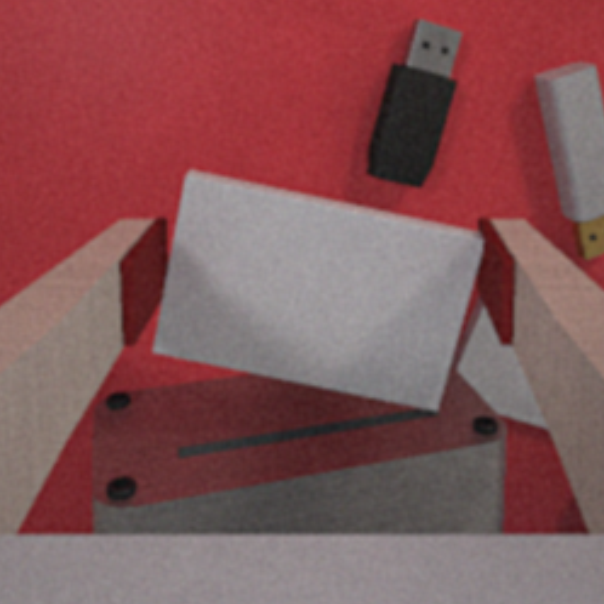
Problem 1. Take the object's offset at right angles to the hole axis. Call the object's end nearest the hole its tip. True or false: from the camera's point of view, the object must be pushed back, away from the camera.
True
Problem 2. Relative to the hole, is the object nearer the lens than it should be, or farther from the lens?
Nearer
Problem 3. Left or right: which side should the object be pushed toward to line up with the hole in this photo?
right
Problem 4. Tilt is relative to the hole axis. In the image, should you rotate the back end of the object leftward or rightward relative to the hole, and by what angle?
Leftward, 12°
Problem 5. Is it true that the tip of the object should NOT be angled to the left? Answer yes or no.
yes
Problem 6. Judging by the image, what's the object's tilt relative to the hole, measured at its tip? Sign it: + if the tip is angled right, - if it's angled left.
-12°
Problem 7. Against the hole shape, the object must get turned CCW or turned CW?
CCW
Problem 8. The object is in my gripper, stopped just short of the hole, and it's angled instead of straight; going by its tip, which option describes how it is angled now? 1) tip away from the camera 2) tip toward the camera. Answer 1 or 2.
1
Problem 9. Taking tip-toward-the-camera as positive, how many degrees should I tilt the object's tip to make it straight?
6 degrees
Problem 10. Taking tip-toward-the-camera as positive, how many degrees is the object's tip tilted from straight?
-6 degrees
